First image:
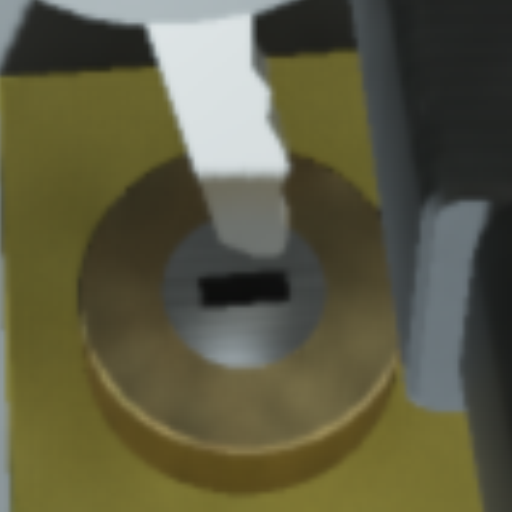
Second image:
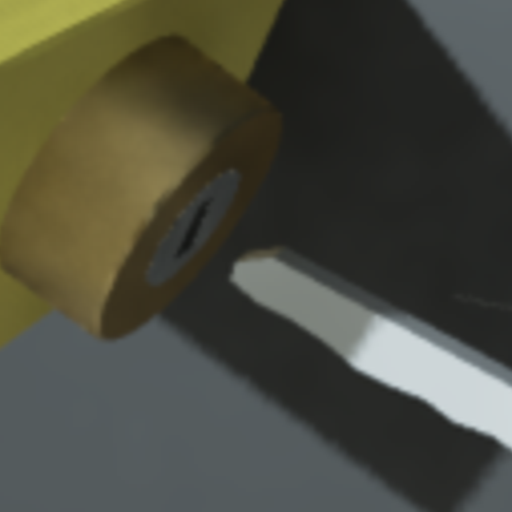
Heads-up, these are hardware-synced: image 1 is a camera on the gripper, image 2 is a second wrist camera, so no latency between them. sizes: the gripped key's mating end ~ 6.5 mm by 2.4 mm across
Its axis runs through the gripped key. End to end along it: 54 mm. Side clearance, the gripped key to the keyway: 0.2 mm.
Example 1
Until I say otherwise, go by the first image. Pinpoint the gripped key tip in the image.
[268, 241]
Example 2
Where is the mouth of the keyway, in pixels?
[244, 289]
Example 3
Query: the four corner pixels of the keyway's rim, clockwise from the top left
[198, 276], [286, 269], [290, 302], [201, 309]
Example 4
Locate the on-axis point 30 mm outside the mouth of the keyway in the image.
[255, 101]
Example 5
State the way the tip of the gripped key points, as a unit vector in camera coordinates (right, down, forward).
[0.14, 0.57, 0.81]
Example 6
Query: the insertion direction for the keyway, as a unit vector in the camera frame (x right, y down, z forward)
[-0.02, 0.56, 0.83]
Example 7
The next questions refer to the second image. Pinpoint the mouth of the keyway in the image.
[193, 227]
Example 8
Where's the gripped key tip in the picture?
[239, 265]
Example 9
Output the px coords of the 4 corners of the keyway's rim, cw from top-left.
[197, 206], [215, 194], [189, 248], [172, 261]
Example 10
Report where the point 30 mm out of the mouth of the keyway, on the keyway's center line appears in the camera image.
[469, 434]
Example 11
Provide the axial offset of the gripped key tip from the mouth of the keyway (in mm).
4.6 mm
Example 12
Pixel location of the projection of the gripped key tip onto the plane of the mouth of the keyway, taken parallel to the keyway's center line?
[197, 234]
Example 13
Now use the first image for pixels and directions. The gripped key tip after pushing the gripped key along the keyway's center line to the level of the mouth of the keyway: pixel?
[266, 266]
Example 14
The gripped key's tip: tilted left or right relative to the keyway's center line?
right
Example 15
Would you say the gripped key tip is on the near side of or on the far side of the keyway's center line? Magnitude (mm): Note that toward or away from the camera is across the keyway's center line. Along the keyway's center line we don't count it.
far side, 2.1 mm
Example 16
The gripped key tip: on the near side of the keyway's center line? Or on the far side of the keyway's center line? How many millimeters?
far side, 2.1 mm
